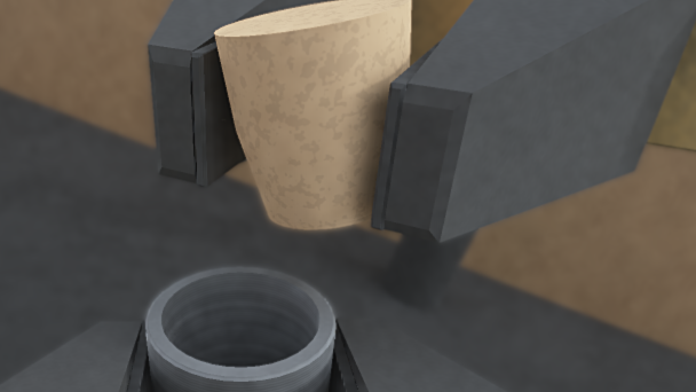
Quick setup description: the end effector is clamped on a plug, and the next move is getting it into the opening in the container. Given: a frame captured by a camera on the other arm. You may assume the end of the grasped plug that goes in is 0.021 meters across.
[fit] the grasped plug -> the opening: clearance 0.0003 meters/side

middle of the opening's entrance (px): (240, 315)
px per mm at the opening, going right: 7.3
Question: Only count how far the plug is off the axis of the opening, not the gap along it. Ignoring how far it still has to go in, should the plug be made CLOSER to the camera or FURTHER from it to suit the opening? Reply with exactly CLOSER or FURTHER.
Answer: CLOSER
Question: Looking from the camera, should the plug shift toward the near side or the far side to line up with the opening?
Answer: Near side
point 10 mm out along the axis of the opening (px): (240, 251)
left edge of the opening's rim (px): (162, 311)
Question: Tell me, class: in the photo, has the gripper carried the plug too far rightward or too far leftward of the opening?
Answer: It has carried it too far rightward.
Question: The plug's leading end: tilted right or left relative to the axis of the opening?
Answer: right
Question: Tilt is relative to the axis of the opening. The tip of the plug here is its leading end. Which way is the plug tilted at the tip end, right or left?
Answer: Right
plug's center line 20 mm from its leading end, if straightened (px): (344, 42)
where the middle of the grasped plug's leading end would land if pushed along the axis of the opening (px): (321, 288)
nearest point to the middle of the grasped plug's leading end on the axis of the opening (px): (240, 228)
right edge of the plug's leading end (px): (393, 195)
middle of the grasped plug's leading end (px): (329, 204)
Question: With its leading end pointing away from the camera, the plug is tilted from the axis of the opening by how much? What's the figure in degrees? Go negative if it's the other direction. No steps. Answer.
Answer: -6
